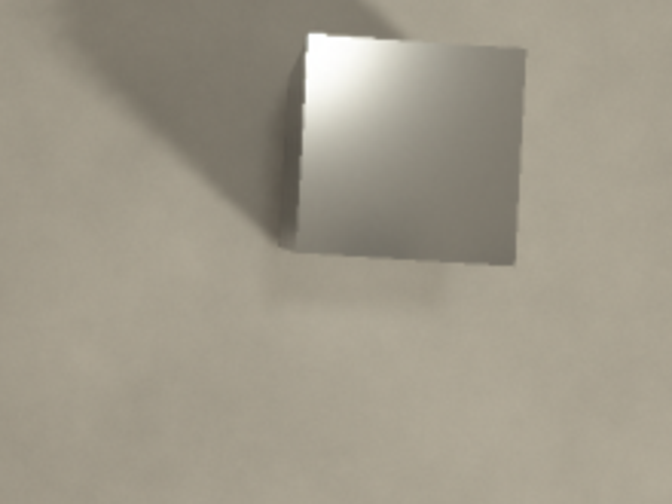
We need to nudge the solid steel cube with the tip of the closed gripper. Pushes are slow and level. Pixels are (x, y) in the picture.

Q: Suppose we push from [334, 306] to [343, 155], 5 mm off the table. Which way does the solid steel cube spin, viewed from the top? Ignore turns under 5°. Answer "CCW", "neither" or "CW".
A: CW
